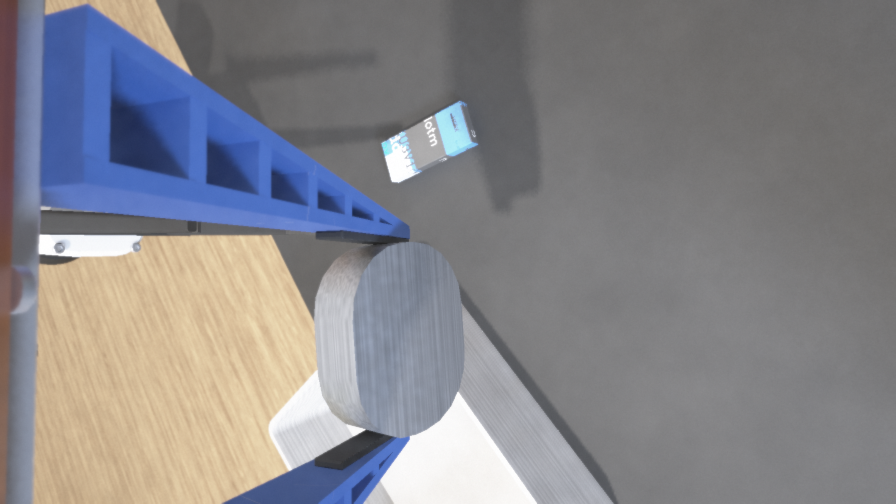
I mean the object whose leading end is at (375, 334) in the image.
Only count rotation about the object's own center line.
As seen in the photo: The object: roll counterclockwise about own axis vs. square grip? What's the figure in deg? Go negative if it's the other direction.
4
